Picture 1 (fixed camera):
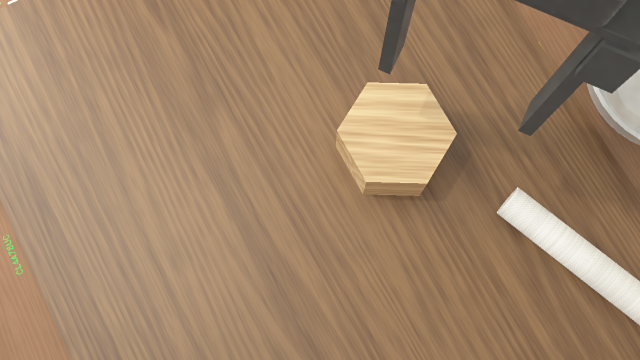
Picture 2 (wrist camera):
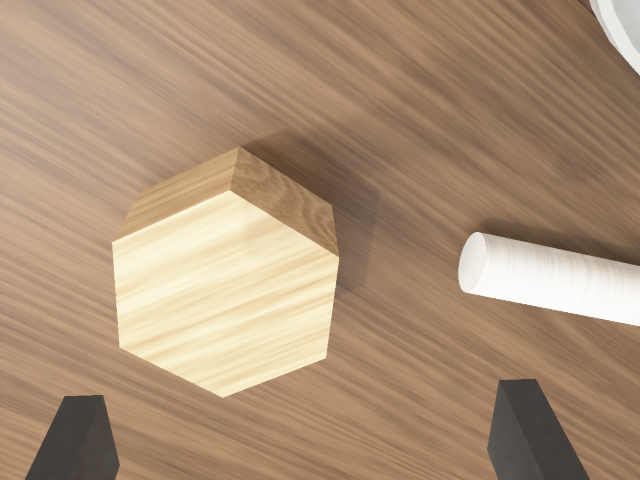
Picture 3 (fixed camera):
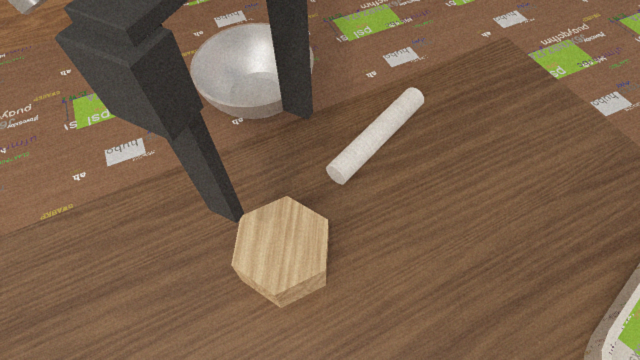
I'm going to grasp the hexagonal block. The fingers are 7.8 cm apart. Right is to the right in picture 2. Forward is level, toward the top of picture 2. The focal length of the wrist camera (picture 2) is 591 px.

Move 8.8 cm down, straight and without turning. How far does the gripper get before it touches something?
About 7.0 cm

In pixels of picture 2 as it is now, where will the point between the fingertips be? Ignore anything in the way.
(298, 228)

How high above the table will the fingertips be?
1.9 cm
